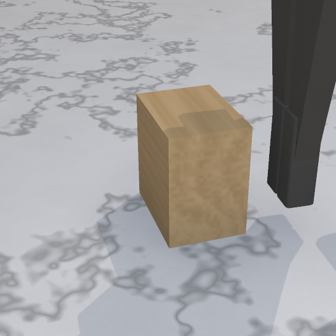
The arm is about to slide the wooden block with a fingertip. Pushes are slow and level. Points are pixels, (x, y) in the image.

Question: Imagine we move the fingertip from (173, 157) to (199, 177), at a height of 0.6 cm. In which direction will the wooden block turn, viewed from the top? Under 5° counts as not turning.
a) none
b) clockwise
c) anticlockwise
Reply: b

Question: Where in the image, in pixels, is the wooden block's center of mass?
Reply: (190, 162)

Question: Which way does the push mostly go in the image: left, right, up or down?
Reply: right
